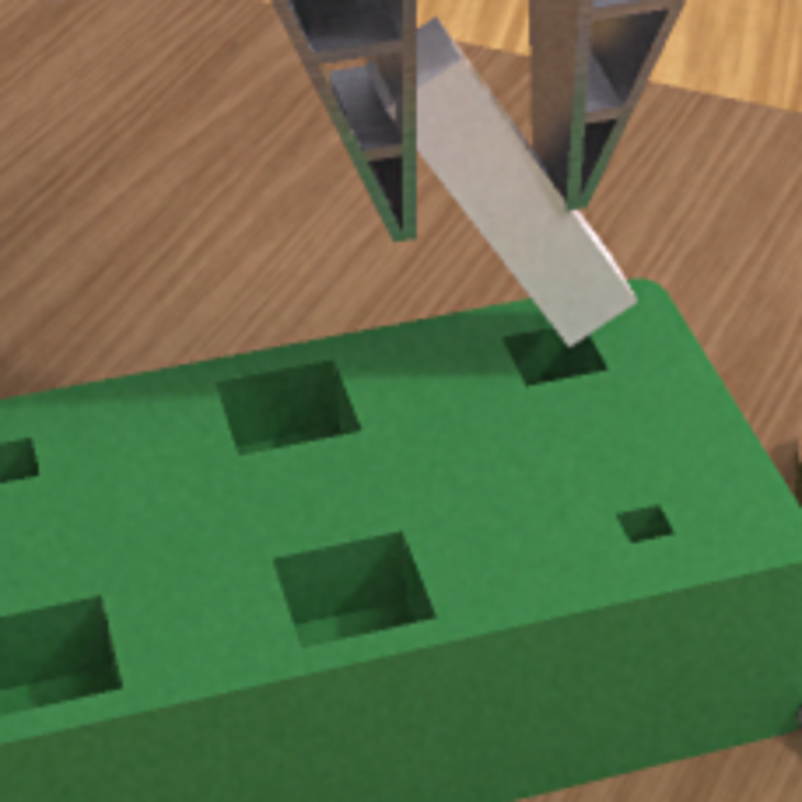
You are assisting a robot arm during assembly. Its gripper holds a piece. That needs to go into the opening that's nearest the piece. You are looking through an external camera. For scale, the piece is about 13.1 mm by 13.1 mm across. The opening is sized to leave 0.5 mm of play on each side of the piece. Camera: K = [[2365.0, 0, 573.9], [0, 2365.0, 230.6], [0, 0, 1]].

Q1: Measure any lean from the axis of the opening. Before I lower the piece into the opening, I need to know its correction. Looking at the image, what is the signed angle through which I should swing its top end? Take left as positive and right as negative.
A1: -27°
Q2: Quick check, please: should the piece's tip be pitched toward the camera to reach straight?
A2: Yes
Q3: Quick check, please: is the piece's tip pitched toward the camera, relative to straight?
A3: No
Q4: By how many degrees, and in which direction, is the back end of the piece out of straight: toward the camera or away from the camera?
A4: 11°, toward the camera
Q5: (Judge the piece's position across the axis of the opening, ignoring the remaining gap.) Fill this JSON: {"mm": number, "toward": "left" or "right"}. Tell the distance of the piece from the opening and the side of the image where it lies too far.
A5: {"mm": 5.9, "toward": "right"}
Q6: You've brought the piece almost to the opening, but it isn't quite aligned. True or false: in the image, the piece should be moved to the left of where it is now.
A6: True
